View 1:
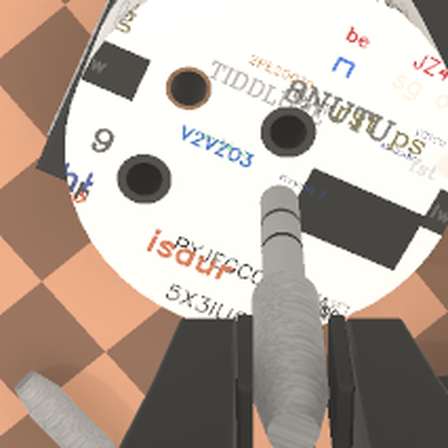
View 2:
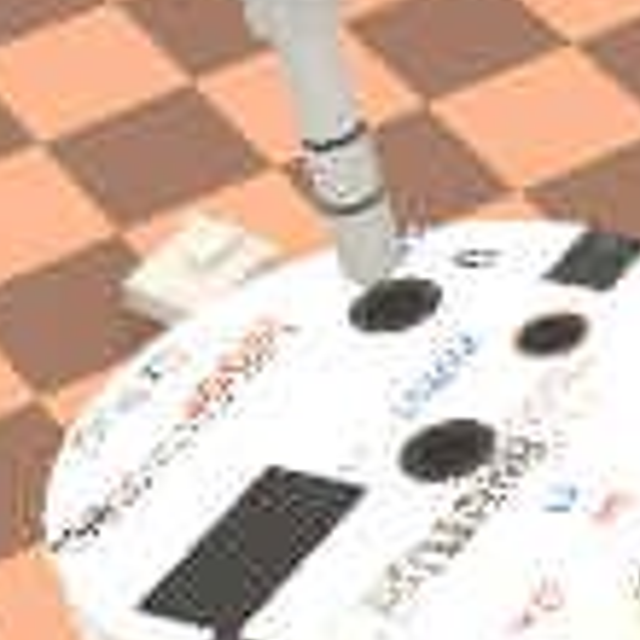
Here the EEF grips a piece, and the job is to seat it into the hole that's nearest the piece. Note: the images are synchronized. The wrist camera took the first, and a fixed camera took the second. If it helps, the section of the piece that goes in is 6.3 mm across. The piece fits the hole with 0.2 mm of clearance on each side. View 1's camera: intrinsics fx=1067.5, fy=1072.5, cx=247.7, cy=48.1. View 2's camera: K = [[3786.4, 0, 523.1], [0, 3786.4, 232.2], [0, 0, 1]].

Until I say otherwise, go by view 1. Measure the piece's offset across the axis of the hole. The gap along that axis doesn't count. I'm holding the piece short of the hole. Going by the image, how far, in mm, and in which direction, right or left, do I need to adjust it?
2.5 mm, right
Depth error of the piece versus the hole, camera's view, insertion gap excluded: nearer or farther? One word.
farther
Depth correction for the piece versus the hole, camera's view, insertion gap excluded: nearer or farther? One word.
nearer
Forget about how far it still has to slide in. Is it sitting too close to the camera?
No
